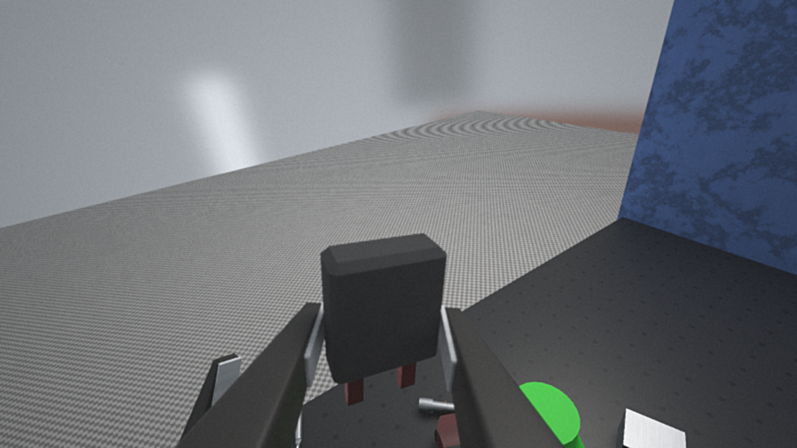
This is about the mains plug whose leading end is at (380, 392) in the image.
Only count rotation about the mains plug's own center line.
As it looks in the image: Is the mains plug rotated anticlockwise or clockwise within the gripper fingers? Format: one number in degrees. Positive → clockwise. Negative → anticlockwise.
-22
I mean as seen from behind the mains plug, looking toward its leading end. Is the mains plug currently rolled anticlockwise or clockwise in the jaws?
Anticlockwise
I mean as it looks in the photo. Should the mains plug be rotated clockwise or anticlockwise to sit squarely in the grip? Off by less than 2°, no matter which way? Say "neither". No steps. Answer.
Clockwise
